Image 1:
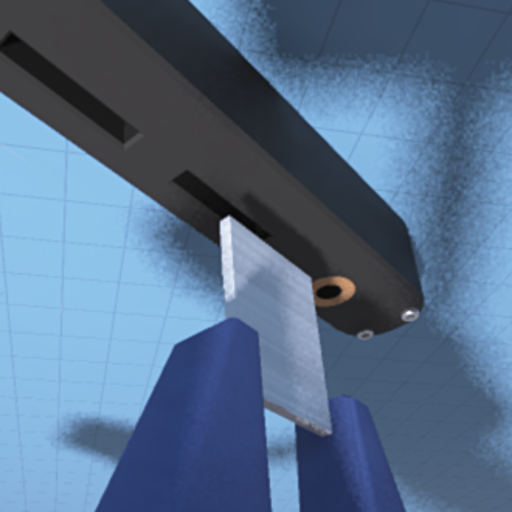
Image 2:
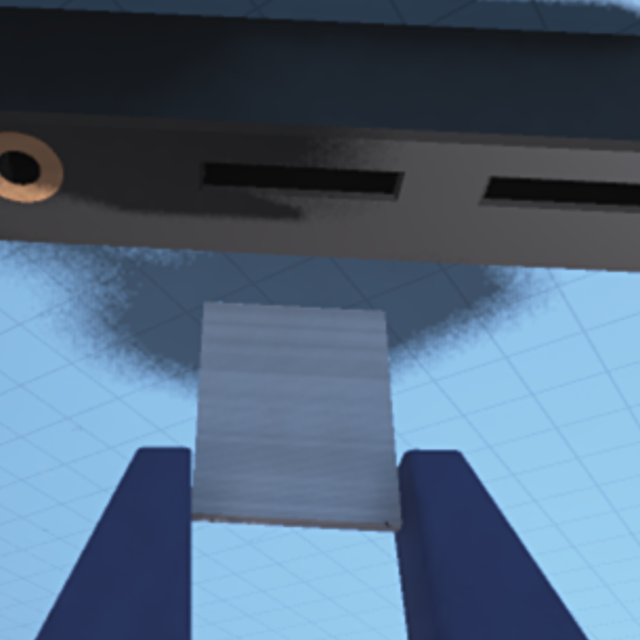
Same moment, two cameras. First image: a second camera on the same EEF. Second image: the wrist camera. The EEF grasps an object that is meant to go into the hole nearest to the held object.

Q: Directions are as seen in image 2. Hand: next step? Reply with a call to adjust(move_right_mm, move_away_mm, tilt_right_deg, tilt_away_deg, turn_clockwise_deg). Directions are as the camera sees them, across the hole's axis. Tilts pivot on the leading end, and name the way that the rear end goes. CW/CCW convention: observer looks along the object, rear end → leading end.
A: adjust(1.1, -9.2, 0, 0, 0)
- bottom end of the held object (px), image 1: [267, 250]
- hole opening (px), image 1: [224, 212]
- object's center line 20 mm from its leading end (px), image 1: [277, 347]
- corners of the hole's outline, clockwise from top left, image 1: [171, 183], [187, 172], [271, 238], [256, 246]
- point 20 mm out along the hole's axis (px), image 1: [229, 295]
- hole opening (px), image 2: [300, 181]
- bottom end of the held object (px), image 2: [293, 310]
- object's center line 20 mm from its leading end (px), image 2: [294, 435]
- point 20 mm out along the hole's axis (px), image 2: [301, 294]
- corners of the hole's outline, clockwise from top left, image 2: [204, 165], [399, 175], [393, 197], [203, 188]
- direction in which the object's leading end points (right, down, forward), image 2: [0.06, -0.83, 0.55]
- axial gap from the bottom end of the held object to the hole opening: 14.7 mm
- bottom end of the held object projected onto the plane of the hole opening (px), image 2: [292, 231]
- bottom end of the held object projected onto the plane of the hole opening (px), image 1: [261, 189]
